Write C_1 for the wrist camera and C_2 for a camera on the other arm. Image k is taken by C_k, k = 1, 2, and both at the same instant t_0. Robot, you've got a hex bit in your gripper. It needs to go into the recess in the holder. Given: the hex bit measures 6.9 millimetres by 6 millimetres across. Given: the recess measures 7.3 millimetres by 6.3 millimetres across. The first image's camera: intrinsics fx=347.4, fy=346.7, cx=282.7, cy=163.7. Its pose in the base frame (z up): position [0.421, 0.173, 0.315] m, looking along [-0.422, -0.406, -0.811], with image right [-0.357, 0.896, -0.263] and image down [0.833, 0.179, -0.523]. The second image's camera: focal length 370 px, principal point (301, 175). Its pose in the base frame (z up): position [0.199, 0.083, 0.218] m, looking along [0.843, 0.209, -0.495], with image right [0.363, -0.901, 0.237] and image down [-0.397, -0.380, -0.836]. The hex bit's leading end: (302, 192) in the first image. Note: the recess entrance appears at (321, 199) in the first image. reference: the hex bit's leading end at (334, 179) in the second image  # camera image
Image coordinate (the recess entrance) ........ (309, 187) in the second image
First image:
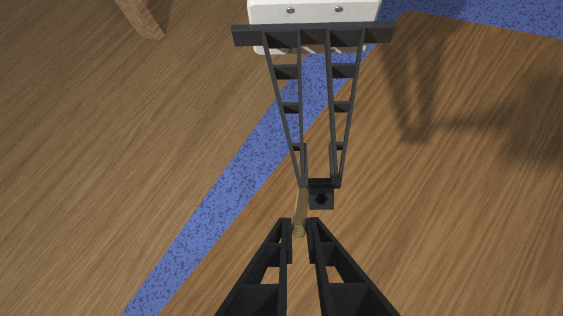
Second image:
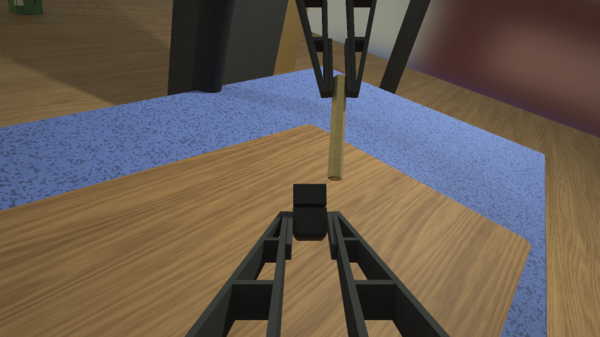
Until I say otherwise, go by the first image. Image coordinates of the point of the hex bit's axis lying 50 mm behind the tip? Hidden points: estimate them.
(298, 229)
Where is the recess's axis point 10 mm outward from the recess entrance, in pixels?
(323, 205)
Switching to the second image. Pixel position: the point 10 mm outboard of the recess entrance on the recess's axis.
(309, 166)
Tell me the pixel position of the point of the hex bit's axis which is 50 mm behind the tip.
(339, 82)
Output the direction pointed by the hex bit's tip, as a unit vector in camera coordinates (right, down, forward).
[-0.08, 0.95, -0.30]
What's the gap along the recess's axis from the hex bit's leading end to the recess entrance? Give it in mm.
2.3 mm
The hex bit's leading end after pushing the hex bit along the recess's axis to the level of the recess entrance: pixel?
(335, 184)
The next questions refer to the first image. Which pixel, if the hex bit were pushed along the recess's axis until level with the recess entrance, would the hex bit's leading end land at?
(302, 190)
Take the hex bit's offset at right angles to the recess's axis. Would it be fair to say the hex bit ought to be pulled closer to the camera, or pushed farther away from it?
pushed
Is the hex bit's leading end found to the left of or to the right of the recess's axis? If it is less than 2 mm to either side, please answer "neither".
Left
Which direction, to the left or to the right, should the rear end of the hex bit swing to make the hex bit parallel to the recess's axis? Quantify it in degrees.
Right, 4 degrees
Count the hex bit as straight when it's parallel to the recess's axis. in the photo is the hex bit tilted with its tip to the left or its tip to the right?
right
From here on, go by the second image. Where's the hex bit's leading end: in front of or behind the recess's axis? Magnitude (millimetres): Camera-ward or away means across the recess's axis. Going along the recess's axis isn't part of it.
In front, 5.0 mm
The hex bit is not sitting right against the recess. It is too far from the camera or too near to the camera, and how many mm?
Too near to the camera, by 5.0 mm.
